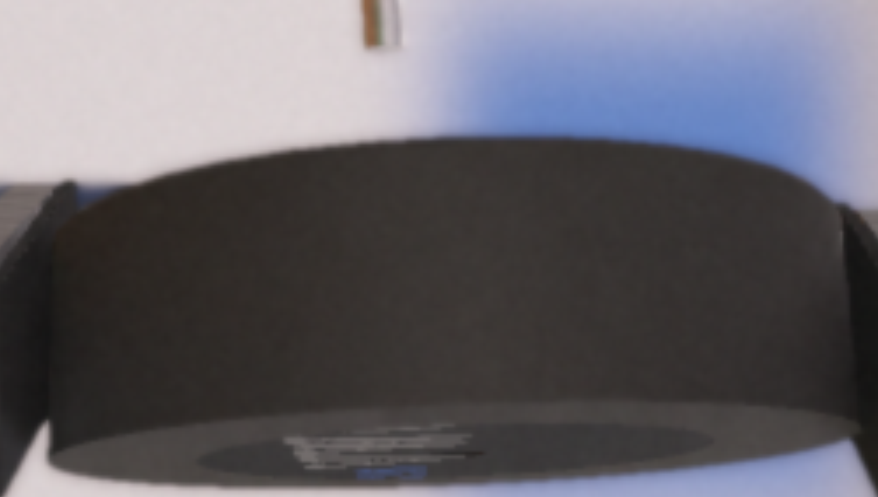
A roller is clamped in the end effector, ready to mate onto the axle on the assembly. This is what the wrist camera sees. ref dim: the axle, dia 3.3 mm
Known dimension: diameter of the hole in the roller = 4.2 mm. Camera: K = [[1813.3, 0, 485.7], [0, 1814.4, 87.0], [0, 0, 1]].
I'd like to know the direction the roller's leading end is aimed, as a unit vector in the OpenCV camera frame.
[-0.04, -0.96, 0.29]
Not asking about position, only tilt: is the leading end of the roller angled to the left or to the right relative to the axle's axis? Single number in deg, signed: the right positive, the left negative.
2
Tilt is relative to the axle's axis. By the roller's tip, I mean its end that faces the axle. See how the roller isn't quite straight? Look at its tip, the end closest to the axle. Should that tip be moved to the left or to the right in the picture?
Left
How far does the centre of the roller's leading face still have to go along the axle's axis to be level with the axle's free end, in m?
0.0139 m
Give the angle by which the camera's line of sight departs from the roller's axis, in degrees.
78
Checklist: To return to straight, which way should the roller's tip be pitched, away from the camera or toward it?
The tip should be pitched 6° toward the camera.
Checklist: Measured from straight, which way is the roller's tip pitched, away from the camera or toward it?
The tip is pitched 6° away from the camera.
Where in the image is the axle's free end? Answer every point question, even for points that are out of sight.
(385, 50)
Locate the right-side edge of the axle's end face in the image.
(407, 49)
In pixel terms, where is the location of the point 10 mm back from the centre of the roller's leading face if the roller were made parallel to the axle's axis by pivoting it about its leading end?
(457, 372)
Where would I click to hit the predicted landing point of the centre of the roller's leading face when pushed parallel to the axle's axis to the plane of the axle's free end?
(436, 50)
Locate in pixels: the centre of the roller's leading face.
(448, 235)
